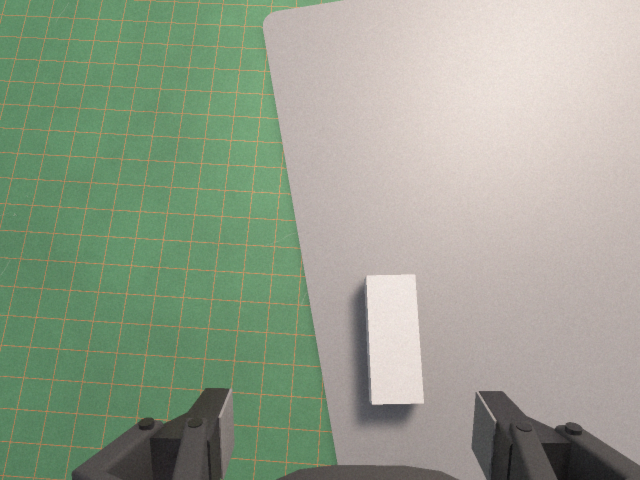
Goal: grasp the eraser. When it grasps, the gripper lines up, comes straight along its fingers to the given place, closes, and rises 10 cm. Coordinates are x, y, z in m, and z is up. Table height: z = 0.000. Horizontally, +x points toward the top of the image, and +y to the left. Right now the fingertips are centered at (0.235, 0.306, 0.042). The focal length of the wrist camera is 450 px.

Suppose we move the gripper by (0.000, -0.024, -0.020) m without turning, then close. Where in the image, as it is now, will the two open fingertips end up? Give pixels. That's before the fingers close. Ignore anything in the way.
(301, 410) and (516, 413)

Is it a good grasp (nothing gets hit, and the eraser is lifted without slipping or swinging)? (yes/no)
no
